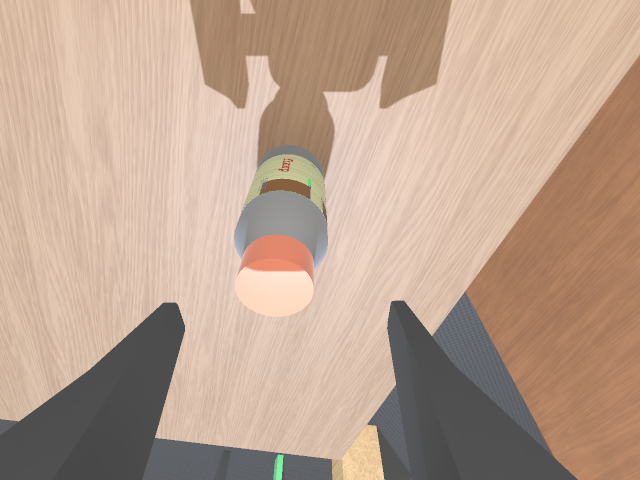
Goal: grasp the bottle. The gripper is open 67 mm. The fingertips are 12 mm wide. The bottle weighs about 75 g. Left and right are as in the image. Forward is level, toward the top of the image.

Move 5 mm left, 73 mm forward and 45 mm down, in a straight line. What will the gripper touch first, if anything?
Nothing

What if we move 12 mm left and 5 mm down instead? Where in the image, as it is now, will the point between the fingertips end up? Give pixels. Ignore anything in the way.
(249, 303)

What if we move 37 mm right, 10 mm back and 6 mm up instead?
(400, 347)

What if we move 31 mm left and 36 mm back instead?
(209, 379)

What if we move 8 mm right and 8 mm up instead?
(311, 334)

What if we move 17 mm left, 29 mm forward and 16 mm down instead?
(230, 211)

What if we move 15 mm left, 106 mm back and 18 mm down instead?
(271, 424)

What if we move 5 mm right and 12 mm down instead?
(302, 289)

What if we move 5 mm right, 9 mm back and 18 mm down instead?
(303, 296)
